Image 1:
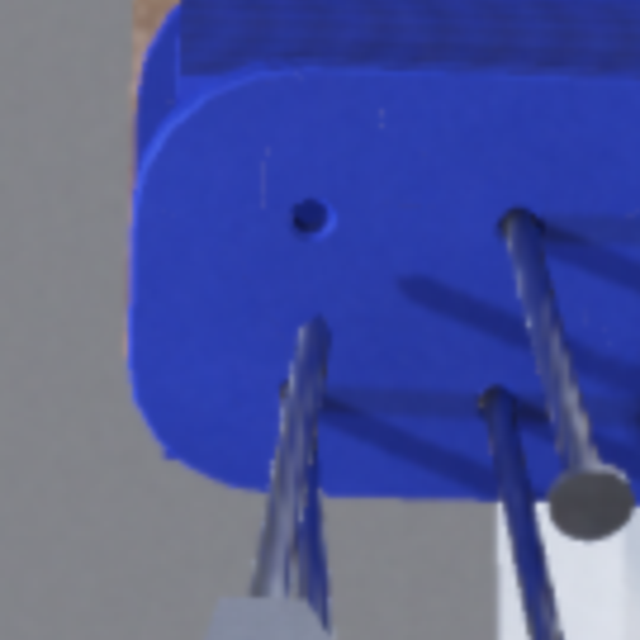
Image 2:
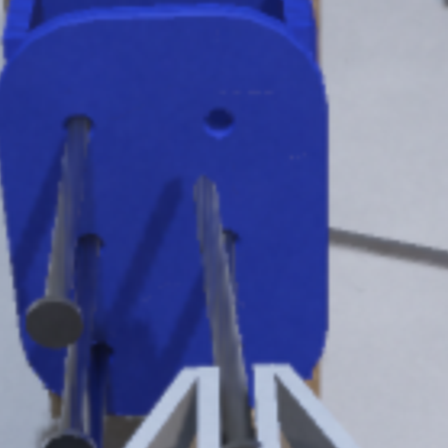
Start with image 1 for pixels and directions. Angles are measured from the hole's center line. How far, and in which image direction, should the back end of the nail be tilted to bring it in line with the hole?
7° to the right

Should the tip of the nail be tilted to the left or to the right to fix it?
The tip should be tilted to the left.

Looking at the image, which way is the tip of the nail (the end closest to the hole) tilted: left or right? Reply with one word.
right

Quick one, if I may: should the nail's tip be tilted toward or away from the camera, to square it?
Toward

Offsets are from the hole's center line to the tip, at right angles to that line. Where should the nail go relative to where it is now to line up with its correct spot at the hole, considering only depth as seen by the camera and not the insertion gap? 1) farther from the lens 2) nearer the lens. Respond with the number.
2
